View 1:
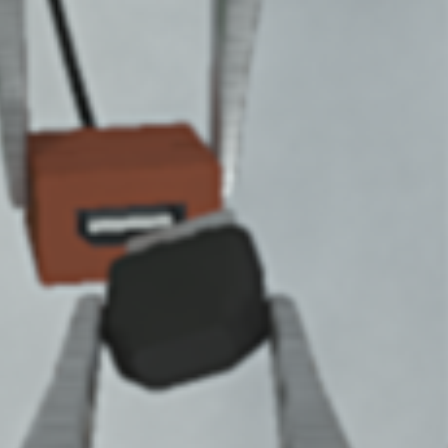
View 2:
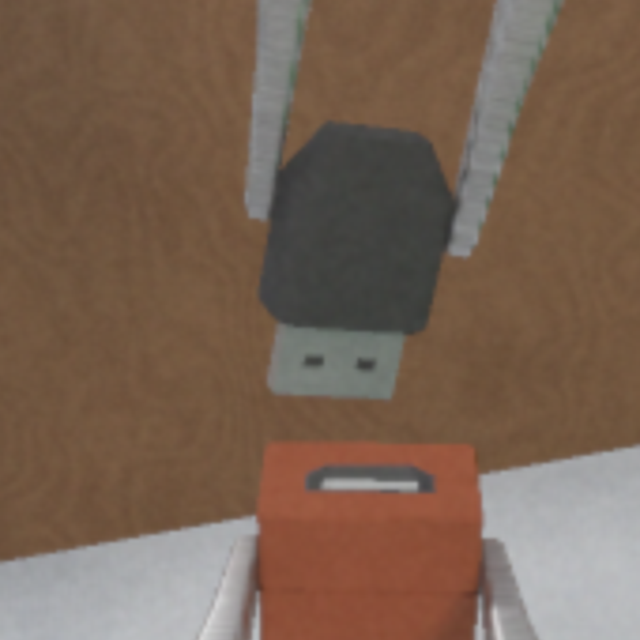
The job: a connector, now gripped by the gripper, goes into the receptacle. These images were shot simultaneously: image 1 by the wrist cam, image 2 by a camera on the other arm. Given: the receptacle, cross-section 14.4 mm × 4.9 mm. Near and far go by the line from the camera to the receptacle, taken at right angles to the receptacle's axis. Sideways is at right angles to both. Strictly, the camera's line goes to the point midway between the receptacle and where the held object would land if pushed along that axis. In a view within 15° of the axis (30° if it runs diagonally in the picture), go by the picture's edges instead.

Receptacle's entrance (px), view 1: (131, 225)
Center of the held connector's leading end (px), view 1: (185, 237)
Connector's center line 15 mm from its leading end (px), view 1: (185, 294)
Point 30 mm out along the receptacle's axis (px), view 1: (169, 303)
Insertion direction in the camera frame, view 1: [-0.17, -0.22, 0.96]
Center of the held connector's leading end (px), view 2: (326, 390)
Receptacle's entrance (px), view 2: (370, 478)
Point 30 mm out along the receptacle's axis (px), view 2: (374, 246)
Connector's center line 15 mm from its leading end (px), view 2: (351, 264)
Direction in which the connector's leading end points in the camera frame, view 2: [-0.19, 0.92, 0.34]
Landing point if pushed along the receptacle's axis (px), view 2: (326, 488)
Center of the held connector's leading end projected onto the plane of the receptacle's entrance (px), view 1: (168, 206)
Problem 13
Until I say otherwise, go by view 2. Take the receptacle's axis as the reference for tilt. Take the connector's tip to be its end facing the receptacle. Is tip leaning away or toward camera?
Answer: toward
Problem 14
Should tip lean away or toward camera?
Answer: away
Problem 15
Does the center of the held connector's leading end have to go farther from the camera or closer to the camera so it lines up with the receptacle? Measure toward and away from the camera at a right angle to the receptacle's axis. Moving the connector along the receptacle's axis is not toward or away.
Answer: Farther
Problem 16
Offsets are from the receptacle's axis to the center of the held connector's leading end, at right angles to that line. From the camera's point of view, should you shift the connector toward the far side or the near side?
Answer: The far side
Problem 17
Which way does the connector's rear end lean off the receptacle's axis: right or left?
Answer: Right
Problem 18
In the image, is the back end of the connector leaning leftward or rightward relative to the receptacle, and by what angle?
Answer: Rightward, 10°
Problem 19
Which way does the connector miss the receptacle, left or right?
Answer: left
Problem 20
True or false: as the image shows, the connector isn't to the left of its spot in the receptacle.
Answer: False
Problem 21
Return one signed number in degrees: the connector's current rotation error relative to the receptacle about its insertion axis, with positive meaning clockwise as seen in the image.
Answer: -19
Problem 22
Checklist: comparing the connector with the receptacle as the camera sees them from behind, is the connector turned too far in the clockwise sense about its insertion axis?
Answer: No
